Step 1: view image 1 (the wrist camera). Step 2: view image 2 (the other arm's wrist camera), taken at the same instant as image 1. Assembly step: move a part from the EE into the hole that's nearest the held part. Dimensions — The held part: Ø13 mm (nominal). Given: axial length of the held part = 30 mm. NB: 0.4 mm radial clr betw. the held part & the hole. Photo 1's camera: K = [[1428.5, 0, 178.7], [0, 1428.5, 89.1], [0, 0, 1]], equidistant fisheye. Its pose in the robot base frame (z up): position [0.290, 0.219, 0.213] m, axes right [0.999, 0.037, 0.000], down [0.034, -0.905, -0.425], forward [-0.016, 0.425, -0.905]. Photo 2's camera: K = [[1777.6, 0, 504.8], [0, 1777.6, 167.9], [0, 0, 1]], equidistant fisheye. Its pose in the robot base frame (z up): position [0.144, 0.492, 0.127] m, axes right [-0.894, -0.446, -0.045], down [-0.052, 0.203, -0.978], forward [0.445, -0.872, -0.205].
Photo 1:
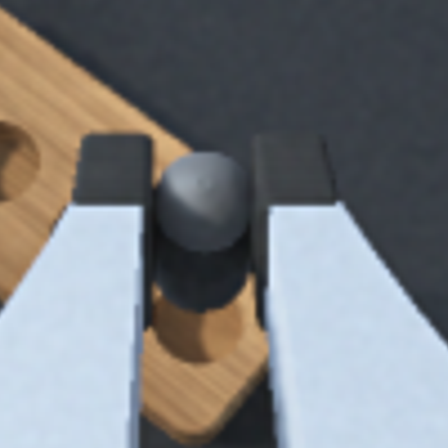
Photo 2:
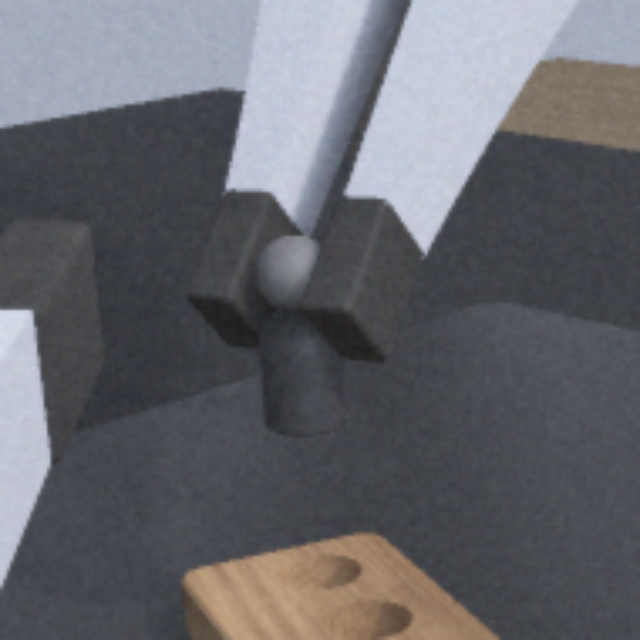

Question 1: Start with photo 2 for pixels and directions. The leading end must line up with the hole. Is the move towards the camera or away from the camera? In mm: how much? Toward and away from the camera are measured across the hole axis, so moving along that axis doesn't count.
0.0 mm
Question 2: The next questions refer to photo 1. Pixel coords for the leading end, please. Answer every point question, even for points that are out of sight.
[200, 266]
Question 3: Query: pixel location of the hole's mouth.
[198, 319]
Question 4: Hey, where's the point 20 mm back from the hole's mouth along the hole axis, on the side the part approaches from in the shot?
[200, 279]
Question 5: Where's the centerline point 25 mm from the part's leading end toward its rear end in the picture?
[204, 198]
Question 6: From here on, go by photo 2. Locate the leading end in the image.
[306, 423]
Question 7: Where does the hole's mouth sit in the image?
[319, 572]
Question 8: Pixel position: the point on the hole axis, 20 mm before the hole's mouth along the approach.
[309, 455]
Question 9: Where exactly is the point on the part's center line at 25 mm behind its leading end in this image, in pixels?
[294, 267]
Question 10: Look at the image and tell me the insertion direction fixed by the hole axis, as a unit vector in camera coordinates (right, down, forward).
[0.05, 0.98, 0.20]
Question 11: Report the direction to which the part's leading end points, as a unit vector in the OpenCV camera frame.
[0.05, 0.98, 0.20]
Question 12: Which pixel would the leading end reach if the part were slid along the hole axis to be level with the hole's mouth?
[319, 572]
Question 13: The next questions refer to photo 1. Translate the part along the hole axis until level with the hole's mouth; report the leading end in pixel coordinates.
[198, 319]
